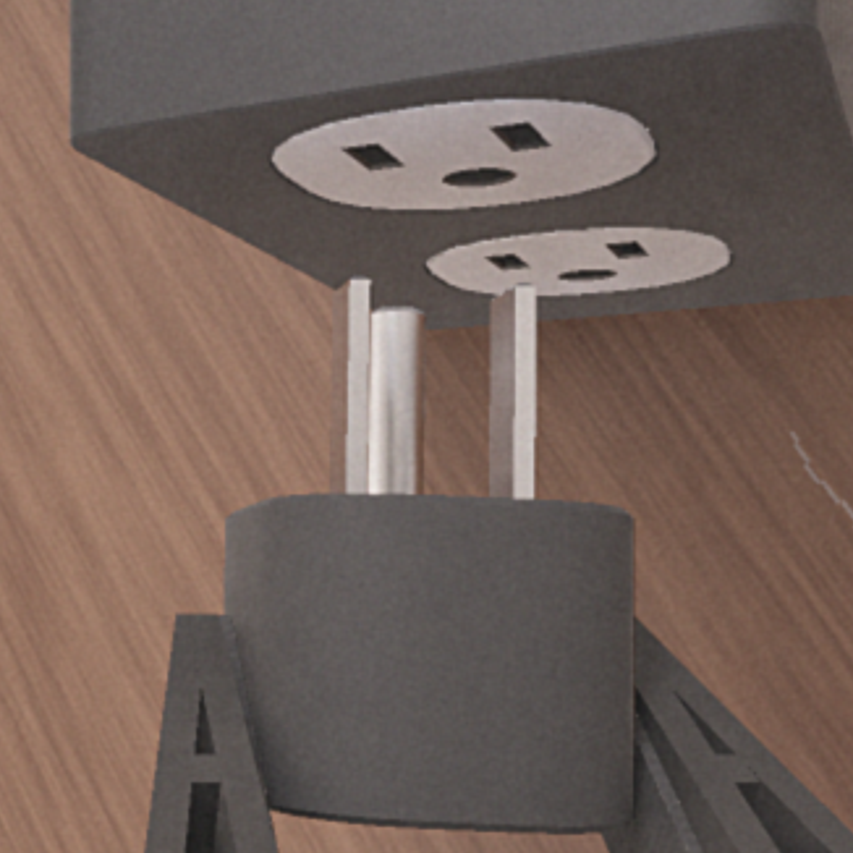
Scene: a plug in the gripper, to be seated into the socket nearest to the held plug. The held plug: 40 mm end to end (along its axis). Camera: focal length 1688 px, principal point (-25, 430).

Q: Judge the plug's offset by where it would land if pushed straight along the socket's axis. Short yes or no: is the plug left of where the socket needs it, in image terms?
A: Yes

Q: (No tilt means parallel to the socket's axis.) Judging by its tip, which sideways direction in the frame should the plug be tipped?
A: Left

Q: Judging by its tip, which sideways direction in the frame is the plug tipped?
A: Right

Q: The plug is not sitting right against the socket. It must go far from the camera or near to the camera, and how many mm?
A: Far from the camera, by 12 mm.

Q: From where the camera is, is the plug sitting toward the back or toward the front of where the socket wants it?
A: front
